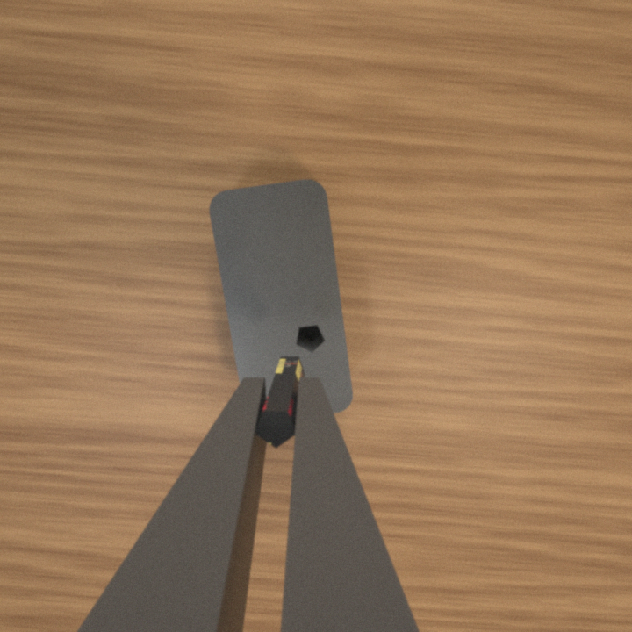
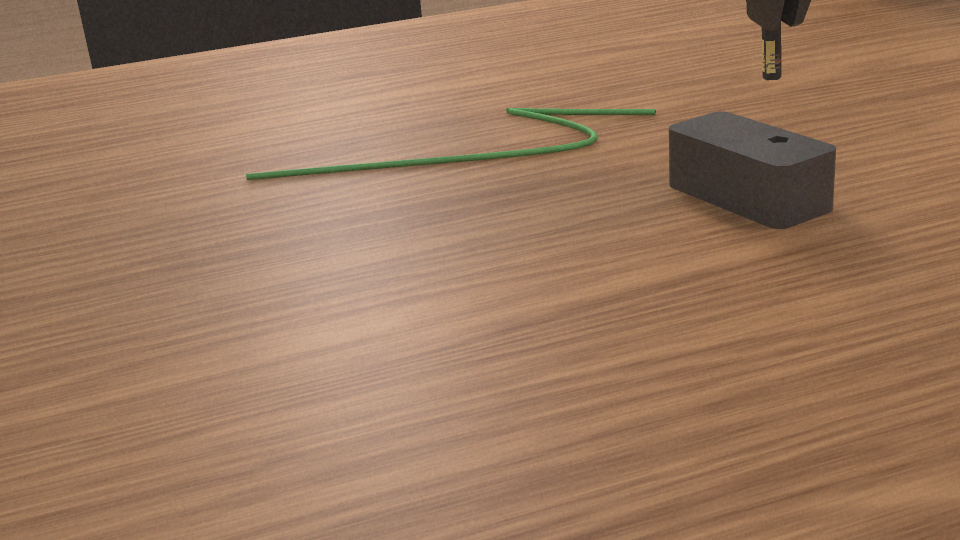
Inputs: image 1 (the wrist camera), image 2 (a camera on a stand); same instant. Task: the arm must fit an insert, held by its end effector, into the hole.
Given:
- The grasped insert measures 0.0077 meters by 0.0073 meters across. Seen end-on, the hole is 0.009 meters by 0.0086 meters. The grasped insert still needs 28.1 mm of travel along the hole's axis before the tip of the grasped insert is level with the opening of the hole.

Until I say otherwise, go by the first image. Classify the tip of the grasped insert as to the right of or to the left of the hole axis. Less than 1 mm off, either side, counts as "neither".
left
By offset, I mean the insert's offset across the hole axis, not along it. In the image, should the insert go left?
No
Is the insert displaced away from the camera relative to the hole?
Yes
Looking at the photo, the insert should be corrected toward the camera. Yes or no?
Yes
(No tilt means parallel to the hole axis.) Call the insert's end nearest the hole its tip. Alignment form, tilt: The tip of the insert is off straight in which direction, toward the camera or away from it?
The tip is off straight by 3° away from the camera.
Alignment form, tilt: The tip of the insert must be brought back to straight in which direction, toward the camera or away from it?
The tip must be brought back 3° toward the camera.
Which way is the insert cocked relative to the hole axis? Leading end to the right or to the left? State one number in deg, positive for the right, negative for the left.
1
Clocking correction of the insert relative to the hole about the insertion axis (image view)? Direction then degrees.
CCW 8 deg
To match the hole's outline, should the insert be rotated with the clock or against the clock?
against
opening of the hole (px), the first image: (309, 338)
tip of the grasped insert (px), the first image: (290, 368)
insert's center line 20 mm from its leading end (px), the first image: (284, 391)
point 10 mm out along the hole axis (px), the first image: (309, 347)
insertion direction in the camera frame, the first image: [0.00, -0.23, 0.97]
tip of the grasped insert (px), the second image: (772, 78)
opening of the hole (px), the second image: (778, 139)
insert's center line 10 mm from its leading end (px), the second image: (771, 54)
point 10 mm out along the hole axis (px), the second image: (779, 117)
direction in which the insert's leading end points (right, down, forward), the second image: [0.11, 0.92, 0.38]
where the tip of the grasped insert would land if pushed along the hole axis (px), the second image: (770, 142)
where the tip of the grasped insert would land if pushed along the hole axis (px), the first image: (294, 340)
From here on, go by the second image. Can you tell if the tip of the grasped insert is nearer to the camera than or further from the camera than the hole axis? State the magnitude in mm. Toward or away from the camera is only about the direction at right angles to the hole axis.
3.3 mm nearer
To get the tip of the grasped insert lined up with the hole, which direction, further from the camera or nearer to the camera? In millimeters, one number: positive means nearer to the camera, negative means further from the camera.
-3.3
